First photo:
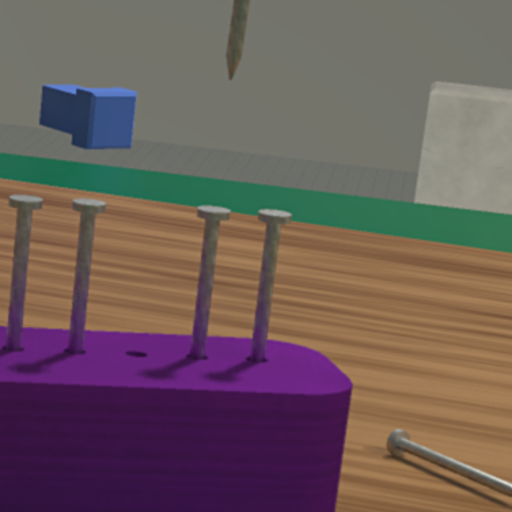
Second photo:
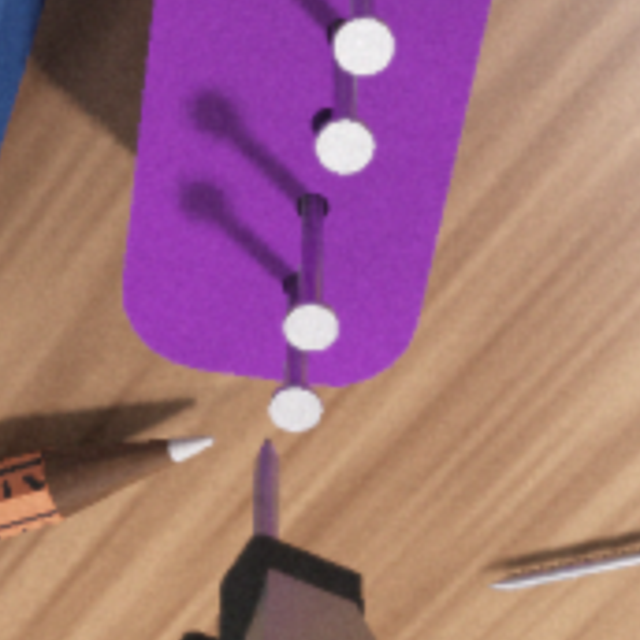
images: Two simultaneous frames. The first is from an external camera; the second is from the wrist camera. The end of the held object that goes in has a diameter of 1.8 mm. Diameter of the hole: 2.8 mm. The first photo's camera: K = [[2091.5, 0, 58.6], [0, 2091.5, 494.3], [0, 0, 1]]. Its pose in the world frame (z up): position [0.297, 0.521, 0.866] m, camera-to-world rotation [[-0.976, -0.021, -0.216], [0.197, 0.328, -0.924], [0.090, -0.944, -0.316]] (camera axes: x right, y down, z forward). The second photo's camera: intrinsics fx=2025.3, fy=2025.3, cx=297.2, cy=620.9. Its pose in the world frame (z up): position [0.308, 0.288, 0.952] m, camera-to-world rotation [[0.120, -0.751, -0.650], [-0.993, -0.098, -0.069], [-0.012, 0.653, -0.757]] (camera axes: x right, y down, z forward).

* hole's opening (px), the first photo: [136, 354]
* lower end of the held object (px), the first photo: [230, 80]
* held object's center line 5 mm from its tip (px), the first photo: [236, 37]
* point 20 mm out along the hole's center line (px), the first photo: [153, 194]
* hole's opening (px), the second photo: [327, 123]
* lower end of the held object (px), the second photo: [267, 438]
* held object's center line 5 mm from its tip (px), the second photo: [267, 482]
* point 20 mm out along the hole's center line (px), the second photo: [327, 250]
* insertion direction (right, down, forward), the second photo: [0.01, -0.65, 0.76]
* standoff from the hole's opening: 35 mm
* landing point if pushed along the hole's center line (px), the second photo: [277, 195]
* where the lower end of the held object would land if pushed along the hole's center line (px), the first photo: [197, 363]
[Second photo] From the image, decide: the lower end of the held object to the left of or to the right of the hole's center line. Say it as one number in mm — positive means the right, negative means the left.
-4
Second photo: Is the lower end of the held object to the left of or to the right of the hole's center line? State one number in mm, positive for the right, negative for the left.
-4
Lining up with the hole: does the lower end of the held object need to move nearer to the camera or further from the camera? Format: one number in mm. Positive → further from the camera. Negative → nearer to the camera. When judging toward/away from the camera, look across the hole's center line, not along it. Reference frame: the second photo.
-7
